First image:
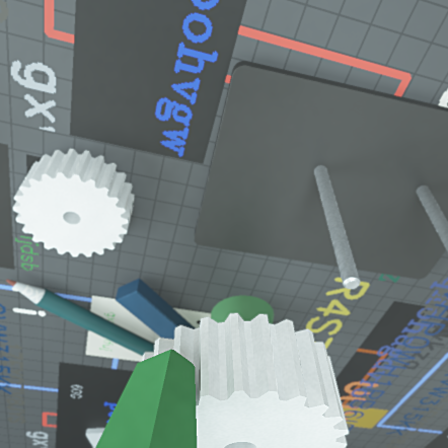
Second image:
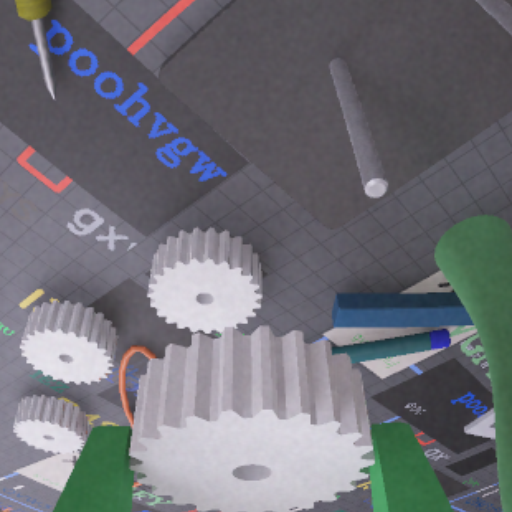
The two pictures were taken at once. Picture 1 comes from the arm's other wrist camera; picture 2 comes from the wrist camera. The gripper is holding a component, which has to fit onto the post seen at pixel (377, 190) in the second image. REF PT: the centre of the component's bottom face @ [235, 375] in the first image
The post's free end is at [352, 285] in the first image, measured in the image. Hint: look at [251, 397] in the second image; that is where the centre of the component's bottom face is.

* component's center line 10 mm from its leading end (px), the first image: [237, 413]
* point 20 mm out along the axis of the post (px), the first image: [366, 336]
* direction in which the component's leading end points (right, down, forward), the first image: [-0.07, -0.61, 0.79]
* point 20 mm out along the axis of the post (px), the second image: [394, 250]
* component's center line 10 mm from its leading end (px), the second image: [251, 437]
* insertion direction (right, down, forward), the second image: [-0.01, -0.63, 0.78]
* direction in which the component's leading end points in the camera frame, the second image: [-0.01, -0.59, 0.81]
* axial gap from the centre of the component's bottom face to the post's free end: 37.0 mm
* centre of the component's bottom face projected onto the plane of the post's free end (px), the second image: [249, 273]
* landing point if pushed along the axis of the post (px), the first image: [233, 267]

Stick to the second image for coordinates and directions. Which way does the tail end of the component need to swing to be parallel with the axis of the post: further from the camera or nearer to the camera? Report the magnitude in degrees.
further, 2.7°

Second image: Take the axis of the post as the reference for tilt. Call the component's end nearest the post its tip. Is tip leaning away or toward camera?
away

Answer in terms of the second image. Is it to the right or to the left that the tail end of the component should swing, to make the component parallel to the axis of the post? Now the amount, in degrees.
left, 0.5°

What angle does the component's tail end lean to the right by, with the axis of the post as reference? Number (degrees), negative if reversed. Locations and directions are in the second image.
0.5

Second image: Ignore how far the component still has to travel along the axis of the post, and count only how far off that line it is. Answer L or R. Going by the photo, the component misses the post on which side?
L

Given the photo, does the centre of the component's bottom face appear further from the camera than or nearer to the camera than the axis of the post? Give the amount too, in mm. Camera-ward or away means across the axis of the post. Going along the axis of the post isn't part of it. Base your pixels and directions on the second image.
further, 22.0 mm

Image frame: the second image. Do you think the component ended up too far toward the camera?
No

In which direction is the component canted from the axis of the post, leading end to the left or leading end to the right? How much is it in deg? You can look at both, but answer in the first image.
left, 2.5°

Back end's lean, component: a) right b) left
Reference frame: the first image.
a

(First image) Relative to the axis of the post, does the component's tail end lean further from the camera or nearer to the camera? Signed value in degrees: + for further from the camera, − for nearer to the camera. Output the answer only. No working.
-1.1
